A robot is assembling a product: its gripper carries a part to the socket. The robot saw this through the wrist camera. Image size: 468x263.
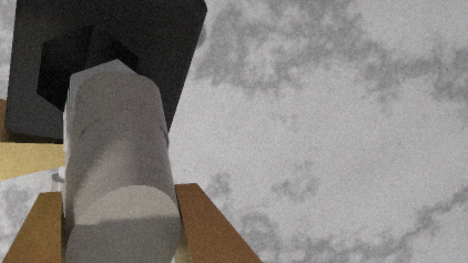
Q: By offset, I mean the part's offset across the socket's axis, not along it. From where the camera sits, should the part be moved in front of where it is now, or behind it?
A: in front
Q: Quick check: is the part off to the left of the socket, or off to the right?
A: It's off to the right.
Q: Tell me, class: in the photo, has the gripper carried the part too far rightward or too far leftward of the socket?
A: It has carried it too far rightward.
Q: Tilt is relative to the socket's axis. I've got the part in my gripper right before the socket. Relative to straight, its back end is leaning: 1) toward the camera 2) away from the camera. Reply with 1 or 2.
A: 2
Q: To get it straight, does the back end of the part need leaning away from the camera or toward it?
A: Toward the camera
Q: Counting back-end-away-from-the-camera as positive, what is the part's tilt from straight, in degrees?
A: 7 degrees
